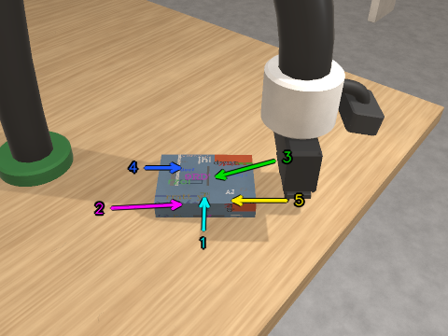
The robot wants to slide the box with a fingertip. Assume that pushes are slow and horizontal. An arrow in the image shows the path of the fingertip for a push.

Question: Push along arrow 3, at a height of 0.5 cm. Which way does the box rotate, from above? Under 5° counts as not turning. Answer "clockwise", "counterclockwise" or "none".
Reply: counterclockwise
